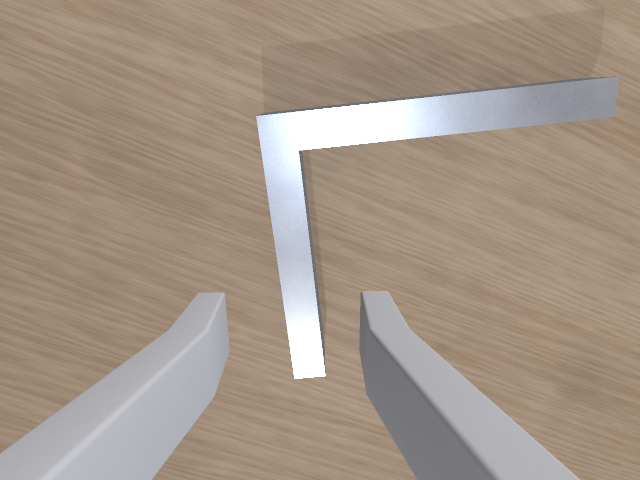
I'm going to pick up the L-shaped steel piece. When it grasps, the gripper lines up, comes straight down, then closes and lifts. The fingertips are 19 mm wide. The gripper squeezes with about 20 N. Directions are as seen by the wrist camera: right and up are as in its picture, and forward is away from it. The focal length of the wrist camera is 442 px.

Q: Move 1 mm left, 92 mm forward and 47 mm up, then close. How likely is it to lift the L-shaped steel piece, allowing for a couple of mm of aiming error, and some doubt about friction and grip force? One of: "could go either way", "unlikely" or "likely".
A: could go either way

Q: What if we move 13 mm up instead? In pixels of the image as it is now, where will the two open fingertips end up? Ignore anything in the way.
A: [227, 273] and [359, 272]

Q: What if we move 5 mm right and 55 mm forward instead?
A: [268, 297] and [359, 296]
